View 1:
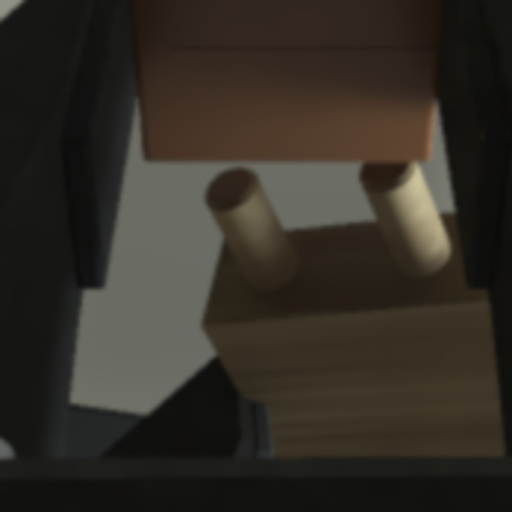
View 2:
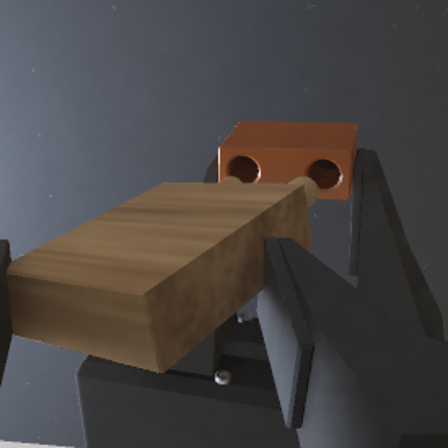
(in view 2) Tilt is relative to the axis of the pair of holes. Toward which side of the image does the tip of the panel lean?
Right
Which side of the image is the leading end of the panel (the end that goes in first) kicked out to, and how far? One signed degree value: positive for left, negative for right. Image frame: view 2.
-17°
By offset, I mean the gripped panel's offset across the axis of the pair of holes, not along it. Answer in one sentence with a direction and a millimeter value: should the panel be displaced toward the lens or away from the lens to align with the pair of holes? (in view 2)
It should be displaced 3 mm toward the lens.
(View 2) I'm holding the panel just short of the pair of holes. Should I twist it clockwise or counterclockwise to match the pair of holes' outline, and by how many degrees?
Clockwise, 10 degrees.
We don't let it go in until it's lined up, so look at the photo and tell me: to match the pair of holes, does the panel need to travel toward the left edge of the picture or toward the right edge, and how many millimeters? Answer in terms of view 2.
Toward the right edge, 1 mm
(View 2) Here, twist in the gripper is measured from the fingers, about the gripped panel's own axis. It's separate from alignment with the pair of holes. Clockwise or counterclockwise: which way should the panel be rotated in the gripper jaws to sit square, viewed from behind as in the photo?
Clockwise
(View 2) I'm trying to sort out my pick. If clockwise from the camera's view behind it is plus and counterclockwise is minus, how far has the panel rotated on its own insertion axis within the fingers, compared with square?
-14°
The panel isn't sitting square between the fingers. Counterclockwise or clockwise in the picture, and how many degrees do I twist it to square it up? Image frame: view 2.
Clockwise, 14°
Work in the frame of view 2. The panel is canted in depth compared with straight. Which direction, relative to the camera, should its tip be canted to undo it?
Away from the camera
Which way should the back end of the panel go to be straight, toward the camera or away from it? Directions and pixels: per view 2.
Toward the camera, by 9°.
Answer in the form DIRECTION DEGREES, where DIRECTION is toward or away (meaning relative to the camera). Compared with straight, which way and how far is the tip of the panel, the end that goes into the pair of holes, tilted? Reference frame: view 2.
toward 9
